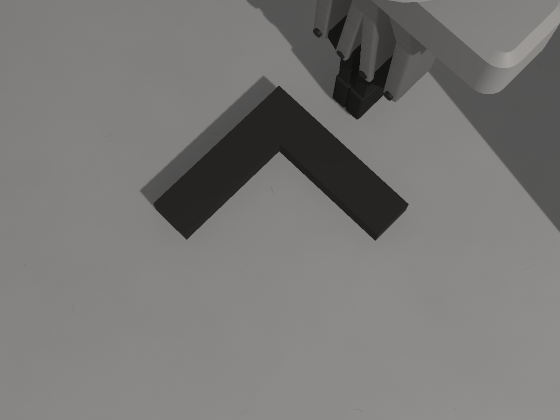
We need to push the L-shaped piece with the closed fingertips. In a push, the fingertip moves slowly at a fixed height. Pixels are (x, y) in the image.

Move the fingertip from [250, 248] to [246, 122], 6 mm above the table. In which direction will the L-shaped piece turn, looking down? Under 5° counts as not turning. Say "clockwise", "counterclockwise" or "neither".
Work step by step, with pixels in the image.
In the image, it goes mostly up.
The center of mass is at [280, 168].
The push's line passes left of the center of mass.
Pushing up, left of the center of mass, turns it clockwise.
Answer: clockwise
